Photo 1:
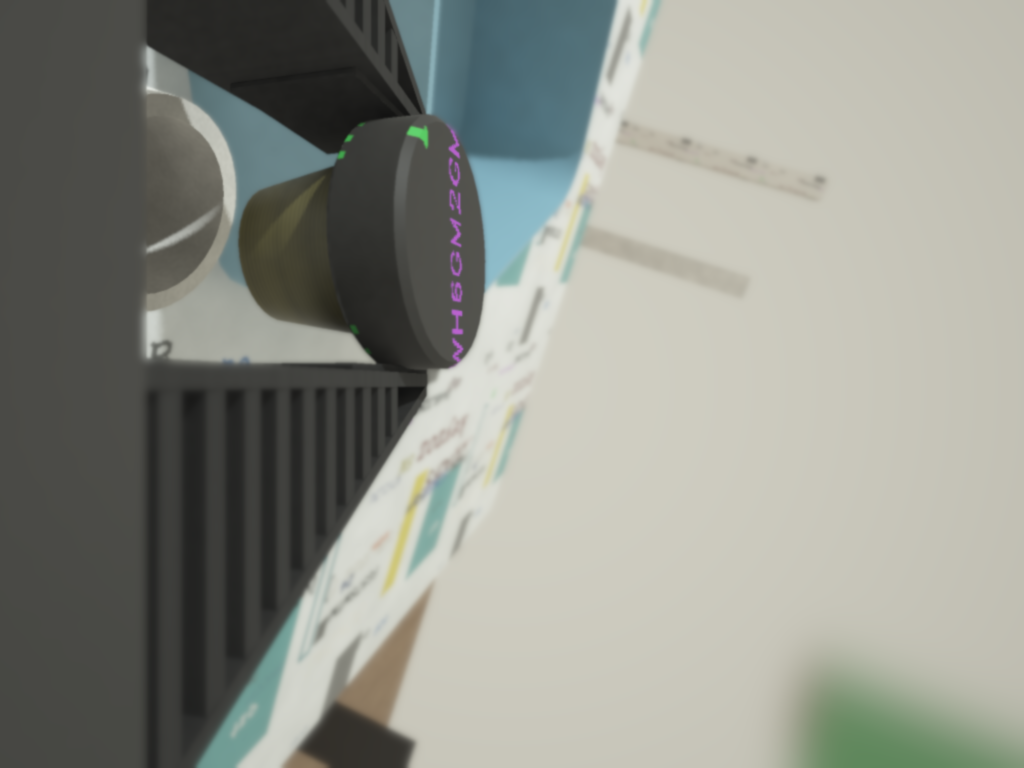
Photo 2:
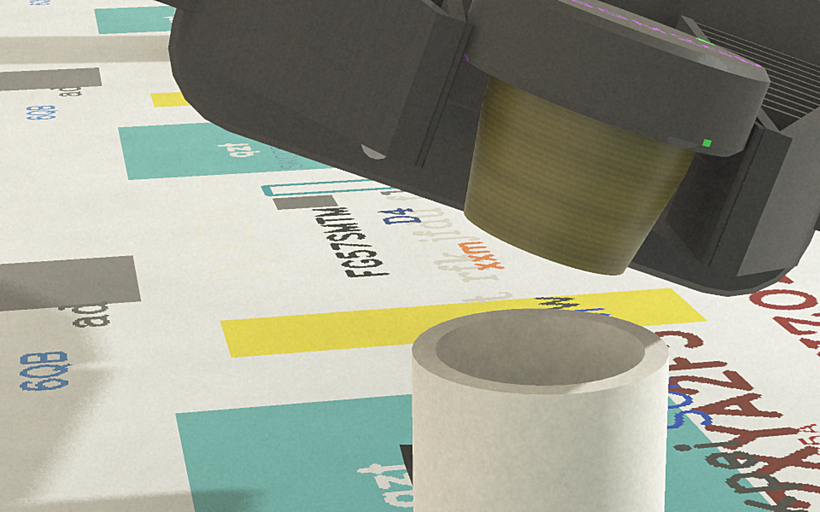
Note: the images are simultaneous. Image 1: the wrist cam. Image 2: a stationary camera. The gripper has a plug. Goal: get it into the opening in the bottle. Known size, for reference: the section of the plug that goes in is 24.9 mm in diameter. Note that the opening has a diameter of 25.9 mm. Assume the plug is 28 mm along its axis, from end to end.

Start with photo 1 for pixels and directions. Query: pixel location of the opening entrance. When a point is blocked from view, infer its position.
(160, 209)
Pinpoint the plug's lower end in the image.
(281, 255)
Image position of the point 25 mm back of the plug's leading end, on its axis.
(435, 247)
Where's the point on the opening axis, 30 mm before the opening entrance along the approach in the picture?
(340, 274)
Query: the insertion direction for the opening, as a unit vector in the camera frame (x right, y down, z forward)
[-0.92, -0.35, 0.19]
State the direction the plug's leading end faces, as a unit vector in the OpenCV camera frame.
[-0.97, 0.00, 0.25]
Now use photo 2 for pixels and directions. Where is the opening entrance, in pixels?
(539, 348)
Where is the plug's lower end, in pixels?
(543, 241)
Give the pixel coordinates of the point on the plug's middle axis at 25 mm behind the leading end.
(620, 39)
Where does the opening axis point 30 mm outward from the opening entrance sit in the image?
(542, 110)
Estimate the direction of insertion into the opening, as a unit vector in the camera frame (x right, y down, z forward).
[0.01, 0.96, 0.29]
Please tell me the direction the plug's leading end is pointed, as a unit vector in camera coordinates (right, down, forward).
[-0.34, 0.92, 0.21]
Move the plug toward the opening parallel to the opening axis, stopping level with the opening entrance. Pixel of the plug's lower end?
(542, 369)
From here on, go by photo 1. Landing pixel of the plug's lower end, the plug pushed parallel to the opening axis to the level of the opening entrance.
(194, 224)
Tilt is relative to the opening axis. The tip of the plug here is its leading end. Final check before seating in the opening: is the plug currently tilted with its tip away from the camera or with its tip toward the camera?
It is tilted with its tip 3.1° away from the camera.
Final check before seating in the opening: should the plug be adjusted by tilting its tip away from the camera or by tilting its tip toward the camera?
It should be adjusted by tilting its tip 3.1° toward the camera.
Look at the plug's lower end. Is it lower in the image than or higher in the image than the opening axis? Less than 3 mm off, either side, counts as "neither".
neither
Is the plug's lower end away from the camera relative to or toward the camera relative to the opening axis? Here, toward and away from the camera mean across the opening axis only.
away
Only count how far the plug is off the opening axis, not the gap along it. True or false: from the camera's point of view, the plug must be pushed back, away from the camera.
False
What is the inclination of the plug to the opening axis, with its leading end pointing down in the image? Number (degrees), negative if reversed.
20.3
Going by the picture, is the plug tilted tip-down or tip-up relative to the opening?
tip-down
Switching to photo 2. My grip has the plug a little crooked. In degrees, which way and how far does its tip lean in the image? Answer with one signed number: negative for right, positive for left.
19.9°
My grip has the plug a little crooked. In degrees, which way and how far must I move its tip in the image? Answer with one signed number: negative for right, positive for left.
-19.9°
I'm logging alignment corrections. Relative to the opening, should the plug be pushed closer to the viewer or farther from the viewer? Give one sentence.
It should be pushed farther from the viewer.
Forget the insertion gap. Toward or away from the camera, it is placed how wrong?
Too much toward the camera
